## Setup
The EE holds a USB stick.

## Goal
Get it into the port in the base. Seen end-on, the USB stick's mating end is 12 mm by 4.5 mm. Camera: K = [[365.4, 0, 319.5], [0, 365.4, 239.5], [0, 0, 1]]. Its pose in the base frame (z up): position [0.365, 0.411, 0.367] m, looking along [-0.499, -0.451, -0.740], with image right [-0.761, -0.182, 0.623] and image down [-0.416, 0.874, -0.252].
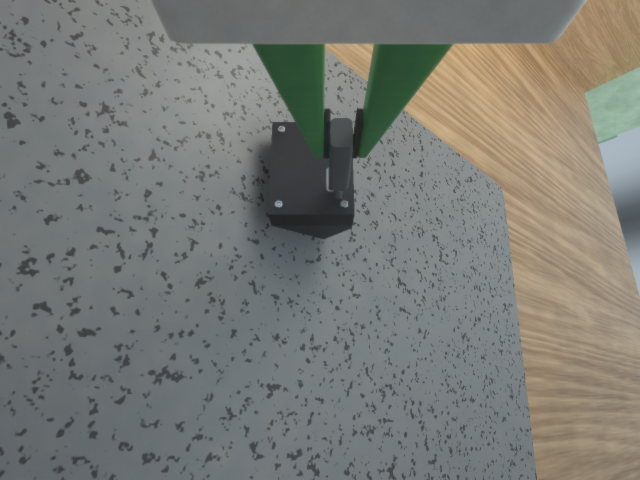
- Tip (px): (337, 188)
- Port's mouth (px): (333, 179)
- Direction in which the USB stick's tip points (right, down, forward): [0.01, 0.32, 0.95]
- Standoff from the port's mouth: 1.4 mm
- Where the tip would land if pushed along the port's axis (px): (337, 190)
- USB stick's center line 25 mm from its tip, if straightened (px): (339, 164)

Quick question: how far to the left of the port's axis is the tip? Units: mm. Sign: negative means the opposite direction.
-2.7

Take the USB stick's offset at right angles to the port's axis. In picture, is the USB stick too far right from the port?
Yes

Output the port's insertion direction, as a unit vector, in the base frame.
[-0.61, -0.15, -0.78]

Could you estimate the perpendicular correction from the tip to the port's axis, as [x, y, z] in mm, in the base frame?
[3.2, -5.8, -1.4]

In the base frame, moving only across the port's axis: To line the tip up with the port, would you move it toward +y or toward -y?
-y

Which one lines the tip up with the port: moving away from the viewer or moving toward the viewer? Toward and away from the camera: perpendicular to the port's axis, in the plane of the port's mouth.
Away

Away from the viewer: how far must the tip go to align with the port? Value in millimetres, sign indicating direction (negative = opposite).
6.2
